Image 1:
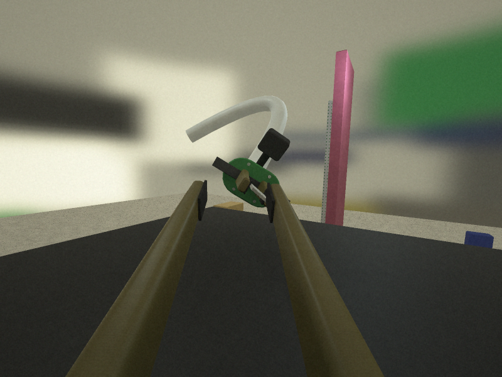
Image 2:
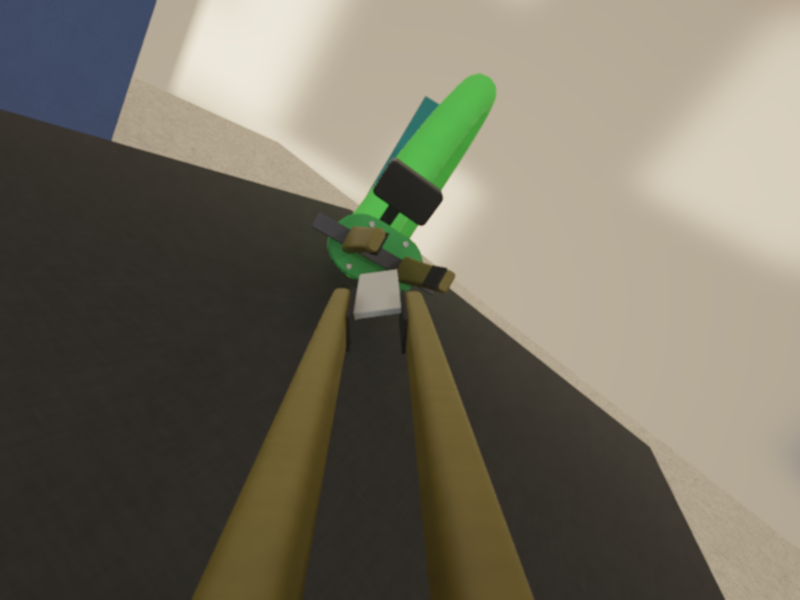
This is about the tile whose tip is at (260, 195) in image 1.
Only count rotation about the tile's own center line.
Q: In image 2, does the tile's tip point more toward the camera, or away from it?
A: away
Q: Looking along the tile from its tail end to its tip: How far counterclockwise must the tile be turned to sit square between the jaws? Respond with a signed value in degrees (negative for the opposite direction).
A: -11
